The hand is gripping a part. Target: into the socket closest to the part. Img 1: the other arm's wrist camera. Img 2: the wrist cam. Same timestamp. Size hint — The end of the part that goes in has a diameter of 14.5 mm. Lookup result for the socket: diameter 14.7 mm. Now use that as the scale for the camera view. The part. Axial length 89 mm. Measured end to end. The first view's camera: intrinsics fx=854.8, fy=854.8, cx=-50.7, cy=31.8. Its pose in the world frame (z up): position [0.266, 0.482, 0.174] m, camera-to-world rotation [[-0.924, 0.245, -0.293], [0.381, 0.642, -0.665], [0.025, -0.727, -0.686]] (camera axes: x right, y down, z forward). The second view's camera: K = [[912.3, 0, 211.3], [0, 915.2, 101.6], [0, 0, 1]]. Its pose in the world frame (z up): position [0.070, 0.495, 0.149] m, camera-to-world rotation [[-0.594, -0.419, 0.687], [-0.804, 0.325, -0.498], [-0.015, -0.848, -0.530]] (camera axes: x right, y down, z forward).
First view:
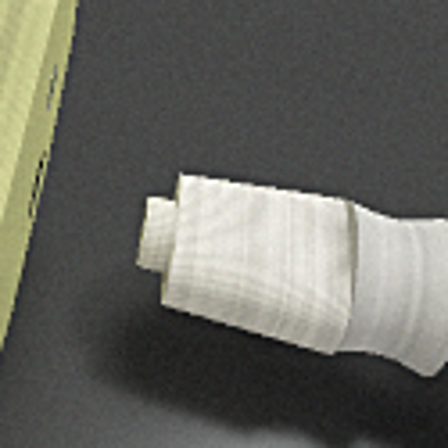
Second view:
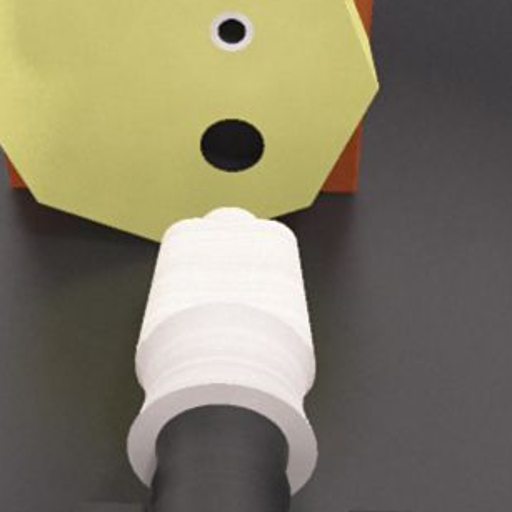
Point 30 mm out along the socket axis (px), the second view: (229, 232)
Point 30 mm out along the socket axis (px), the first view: (183, 221)
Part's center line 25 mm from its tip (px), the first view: (269, 259)
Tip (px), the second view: (229, 234)
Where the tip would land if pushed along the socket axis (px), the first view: (33, 203)
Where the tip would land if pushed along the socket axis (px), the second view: (232, 168)
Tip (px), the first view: (142, 230)
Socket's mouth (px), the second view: (232, 145)
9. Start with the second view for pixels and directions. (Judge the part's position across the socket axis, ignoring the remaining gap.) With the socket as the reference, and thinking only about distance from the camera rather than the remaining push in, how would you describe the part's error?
Further from the camera than the target
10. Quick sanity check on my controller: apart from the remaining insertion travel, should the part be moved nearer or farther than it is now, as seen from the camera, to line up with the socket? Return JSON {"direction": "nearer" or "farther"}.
{"direction": "nearer"}
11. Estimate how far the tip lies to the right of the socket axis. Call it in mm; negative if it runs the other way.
+0.2
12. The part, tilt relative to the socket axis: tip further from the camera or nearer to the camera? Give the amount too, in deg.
3 degrees further
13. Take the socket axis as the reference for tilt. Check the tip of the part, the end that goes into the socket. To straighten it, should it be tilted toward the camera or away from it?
Toward the camera
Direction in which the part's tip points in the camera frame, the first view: [-0.96, -0.18, 0.22]
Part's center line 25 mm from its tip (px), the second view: (226, 317)
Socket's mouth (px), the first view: (36, 185)
